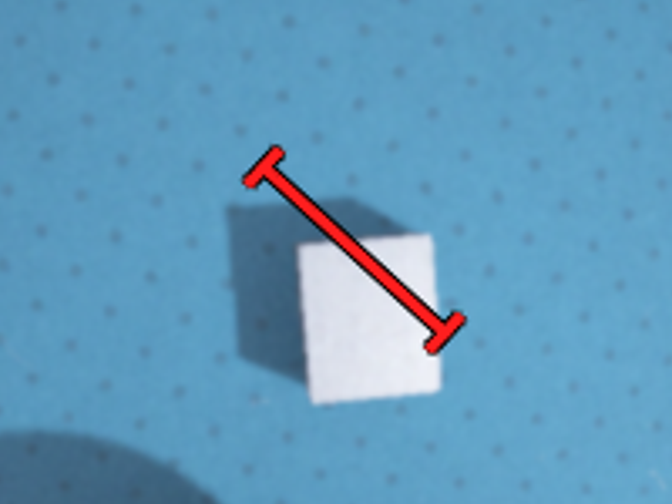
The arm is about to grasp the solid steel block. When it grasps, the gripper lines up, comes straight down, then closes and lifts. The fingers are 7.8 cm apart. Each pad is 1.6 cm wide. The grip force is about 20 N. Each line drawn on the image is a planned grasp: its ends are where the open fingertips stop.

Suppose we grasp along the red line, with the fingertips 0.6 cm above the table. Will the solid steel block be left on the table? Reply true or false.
true
